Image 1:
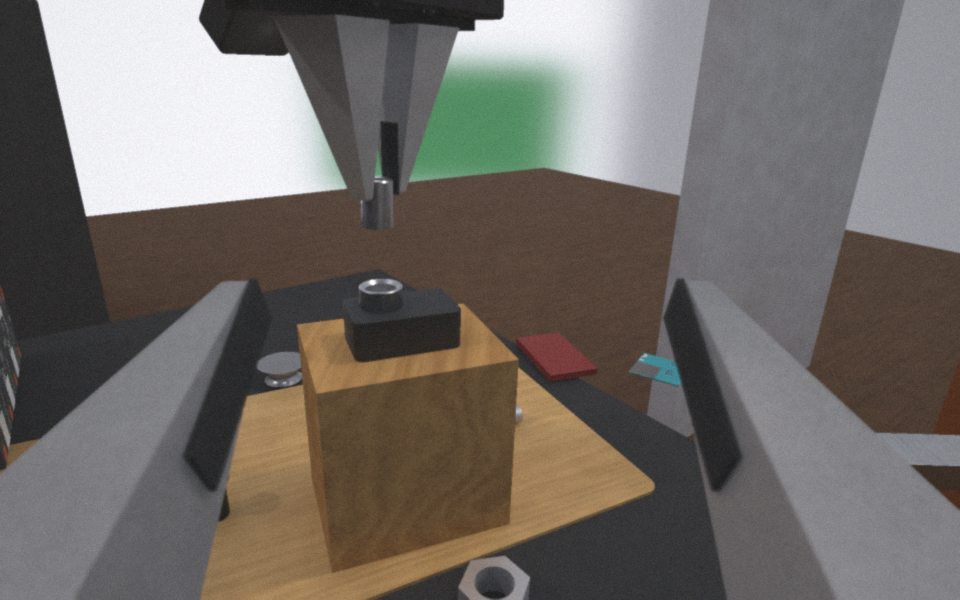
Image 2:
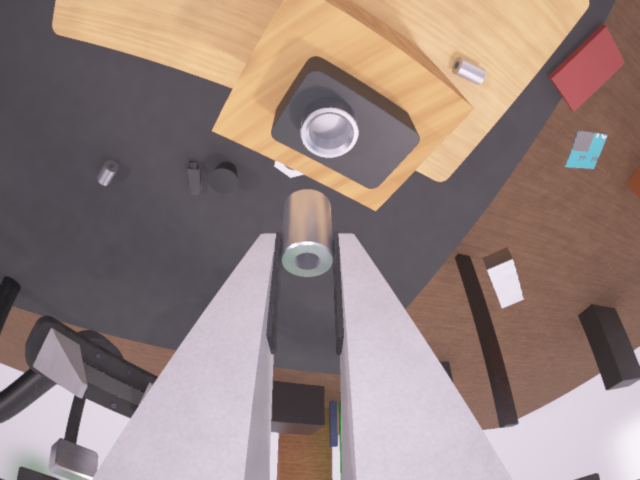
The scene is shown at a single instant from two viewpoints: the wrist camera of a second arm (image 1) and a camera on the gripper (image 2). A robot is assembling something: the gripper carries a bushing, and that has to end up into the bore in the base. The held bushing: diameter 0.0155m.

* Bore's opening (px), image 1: x=380, y=285
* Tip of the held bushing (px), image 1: x=377, y=226
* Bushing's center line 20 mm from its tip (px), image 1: x=376, y=186
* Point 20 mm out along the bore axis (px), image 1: x=379, y=250
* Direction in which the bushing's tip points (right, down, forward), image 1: [-0.04, 0.93, 0.36]
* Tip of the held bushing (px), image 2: x=307, y=207
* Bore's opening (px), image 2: x=329, y=134
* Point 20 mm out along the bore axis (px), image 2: x=331, y=161
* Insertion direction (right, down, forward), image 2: [0.00, -0.73, 0.68]
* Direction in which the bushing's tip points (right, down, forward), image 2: [-0.02, -0.74, 0.68]
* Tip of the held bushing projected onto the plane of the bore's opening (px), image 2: x=309, y=150
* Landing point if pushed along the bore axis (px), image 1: x=380, y=293

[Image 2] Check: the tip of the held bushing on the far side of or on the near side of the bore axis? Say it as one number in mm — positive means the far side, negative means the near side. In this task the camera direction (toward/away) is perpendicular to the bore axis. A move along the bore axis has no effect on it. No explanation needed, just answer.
7.8

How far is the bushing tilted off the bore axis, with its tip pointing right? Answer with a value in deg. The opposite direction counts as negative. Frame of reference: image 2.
-1

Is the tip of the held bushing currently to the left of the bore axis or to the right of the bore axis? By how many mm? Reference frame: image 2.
Left, 8.4 mm
